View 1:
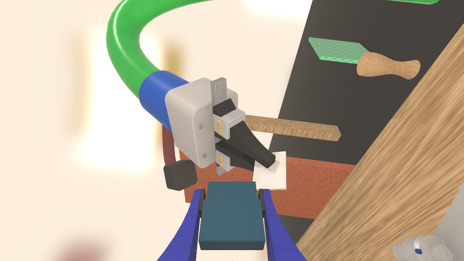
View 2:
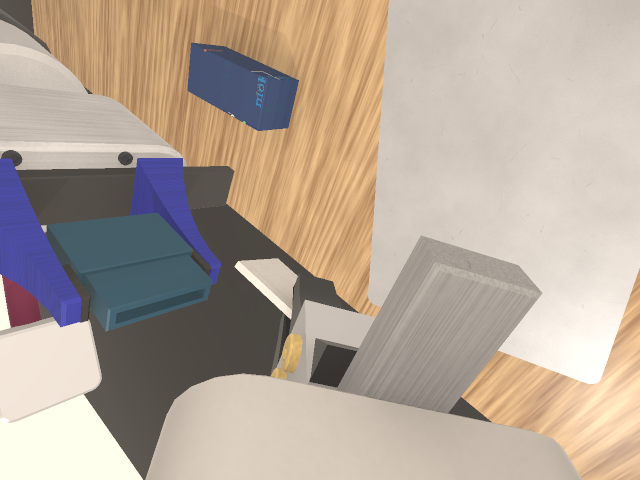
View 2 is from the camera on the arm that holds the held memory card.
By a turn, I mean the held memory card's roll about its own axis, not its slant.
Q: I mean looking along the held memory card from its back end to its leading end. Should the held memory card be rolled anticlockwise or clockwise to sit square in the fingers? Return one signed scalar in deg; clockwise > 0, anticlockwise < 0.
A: -19
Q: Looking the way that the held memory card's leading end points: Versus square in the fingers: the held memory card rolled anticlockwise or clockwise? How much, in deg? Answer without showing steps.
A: 19° clockwise
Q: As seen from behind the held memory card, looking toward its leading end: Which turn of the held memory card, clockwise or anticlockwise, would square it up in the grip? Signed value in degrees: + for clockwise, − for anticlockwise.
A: -19
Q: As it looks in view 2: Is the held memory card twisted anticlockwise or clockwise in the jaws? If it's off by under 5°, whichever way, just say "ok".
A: clockwise
